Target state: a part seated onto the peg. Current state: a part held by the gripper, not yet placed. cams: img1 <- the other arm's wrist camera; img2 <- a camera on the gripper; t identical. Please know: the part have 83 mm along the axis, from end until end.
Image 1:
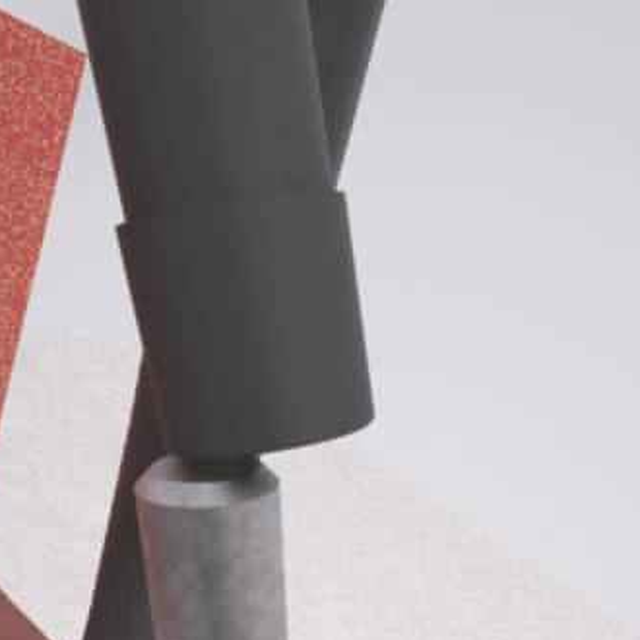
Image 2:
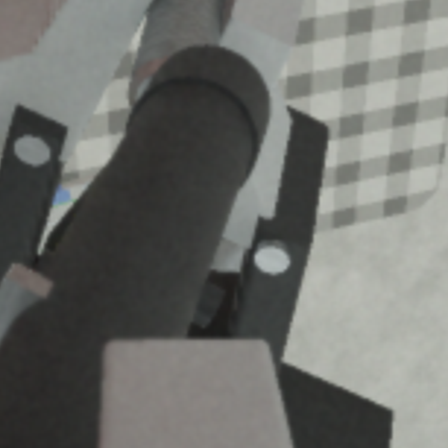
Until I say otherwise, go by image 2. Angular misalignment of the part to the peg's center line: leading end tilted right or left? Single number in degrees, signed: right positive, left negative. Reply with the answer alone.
6
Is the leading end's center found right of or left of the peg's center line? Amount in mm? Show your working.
Leading end at x=209, y=105, peg at x=168, y=100
Gap along the axis ≈ 1.2 mm
Pushed straight on, it lands at x=209, y=100
Its miss has a component of 40.9 px right
Scale that way ≈ 9.73 px/mm
Offset = 40.9 / 9.73 = 4.2 mm
Final answer: Right, 4.2 mm
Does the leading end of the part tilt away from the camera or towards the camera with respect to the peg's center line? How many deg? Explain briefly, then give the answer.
If it were straight, the part would be seen about 26° from end-on
It's seen about 18° from end-on
Its tail end leans 26 - 18 = 8° towards the camera, so its leading end points away from the camera
Final answer: Away, 8°
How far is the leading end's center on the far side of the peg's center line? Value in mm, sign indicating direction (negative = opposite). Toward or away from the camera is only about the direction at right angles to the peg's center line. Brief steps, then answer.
Image 2: leading end at x=209, y=105, peg at x=168, y=100
Image 1: leading end at x=271, y=436, peg at x=206, y=466
Let g be the gap along the axis, d the offset away from image 2's camera, and s the offset to the right in image 2
s ≈ 4.2 mm
In image 2 it looks -0.3 mm out along the axis: 0.44 g + 0.9 d - 0.03 s = -0.3
In image 1 it looks 1.5 mm out along the axis: 0.96 g - 0.28 d + 0.04 s = 1.5
Solving: g = 1.2 mm, d = -0.8 mm
Final answer: -0.8
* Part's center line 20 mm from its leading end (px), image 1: x=199, y=40
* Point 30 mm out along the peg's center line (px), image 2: x=138, y=254
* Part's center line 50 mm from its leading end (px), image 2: x=109, y=313
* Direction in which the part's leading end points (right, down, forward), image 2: [0.15, -0.44, 0.89]
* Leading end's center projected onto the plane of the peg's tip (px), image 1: x=272, y=456
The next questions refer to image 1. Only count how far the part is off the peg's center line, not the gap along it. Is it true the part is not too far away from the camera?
No
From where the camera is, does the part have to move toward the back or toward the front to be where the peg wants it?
front
